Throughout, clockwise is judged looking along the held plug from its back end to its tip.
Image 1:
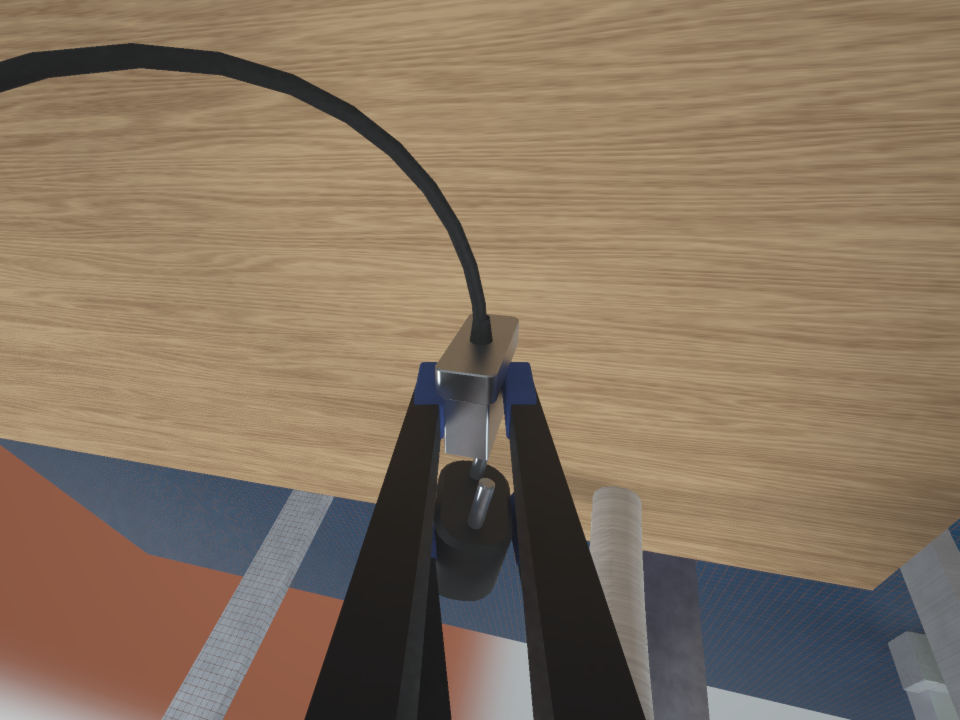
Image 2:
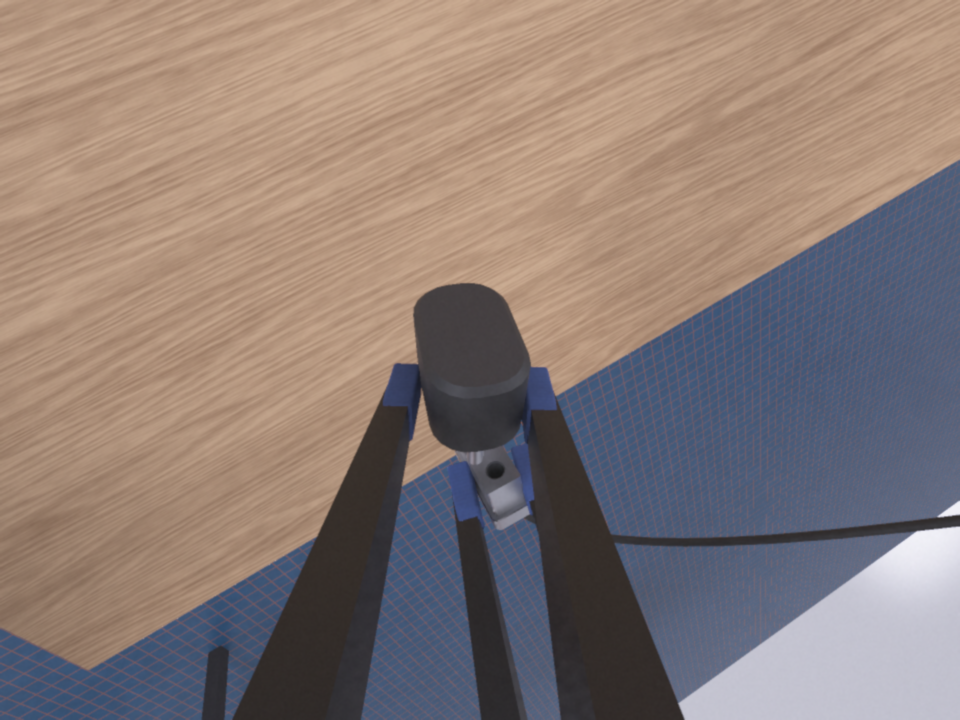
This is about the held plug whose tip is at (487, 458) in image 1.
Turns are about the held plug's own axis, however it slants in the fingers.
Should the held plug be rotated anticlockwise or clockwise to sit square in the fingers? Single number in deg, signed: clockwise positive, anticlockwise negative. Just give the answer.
14
